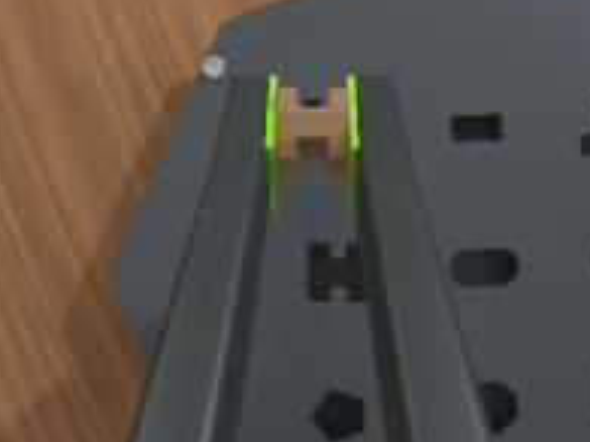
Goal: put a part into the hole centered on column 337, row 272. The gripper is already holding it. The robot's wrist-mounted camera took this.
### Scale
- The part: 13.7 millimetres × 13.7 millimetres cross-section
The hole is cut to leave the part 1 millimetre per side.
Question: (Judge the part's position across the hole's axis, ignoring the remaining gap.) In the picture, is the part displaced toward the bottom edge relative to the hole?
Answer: No

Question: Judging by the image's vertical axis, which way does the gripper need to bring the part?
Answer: Down

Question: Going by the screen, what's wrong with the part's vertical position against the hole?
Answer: It's high

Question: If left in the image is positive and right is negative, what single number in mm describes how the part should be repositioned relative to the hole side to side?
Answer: -7.3 mm
